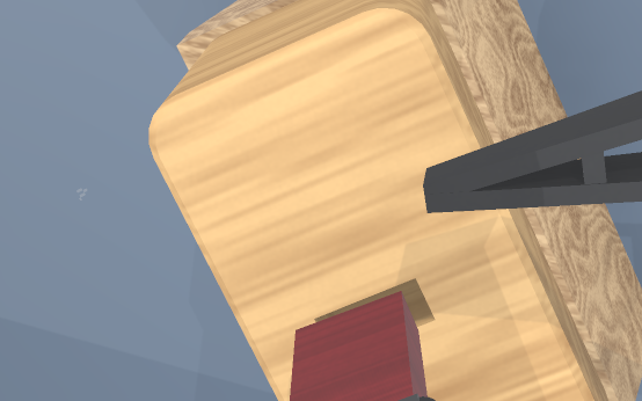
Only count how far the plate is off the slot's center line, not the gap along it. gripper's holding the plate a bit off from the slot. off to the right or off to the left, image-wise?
to the left
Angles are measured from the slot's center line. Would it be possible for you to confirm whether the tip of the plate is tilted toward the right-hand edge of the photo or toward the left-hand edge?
It is tilted toward the left-hand edge.
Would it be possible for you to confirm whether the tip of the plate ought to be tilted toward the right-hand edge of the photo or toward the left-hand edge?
It ought to be tilted toward the right-hand edge.
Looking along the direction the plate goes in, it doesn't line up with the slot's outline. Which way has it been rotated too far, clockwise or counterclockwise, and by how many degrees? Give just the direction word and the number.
clockwise 3
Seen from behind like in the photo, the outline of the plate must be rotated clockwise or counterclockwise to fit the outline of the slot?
counterclockwise
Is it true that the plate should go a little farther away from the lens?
Yes
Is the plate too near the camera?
Yes
